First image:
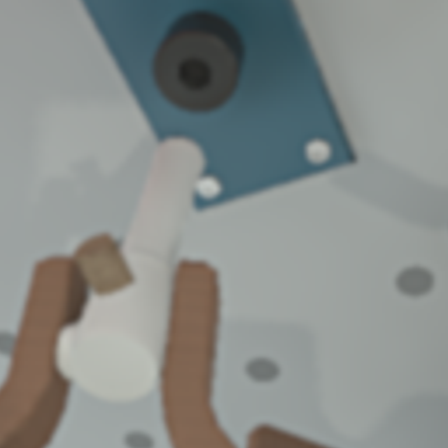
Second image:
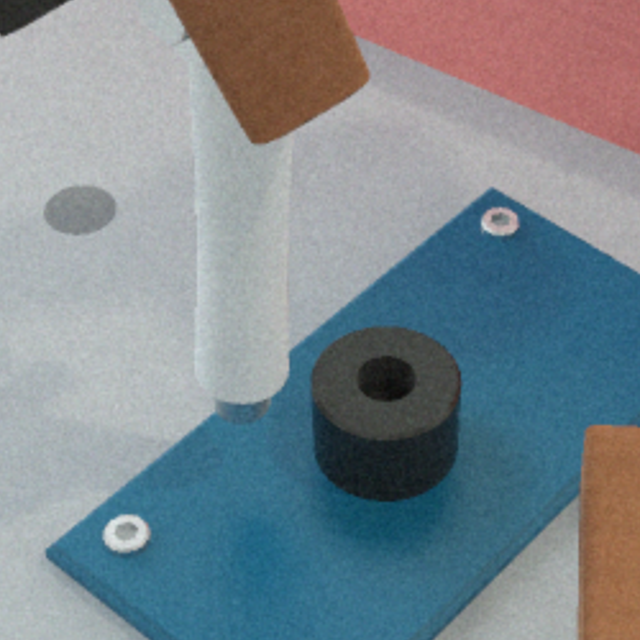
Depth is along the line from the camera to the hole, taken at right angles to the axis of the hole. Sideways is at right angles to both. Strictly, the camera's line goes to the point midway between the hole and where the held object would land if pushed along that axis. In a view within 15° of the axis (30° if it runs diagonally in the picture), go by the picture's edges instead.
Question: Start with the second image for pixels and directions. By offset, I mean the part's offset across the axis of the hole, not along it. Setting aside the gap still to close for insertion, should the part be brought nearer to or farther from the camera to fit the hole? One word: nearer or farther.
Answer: farther
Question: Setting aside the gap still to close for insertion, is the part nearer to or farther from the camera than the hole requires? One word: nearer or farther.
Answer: nearer
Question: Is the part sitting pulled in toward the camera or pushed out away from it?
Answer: Pulled in toward the camera, 2.6 mm.
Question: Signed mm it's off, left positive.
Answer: 13.4 mm
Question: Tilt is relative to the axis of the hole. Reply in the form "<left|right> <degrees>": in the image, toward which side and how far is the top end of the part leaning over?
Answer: right 3.9
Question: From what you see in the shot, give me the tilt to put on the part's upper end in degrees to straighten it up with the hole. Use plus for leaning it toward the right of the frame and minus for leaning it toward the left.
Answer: -3.9°
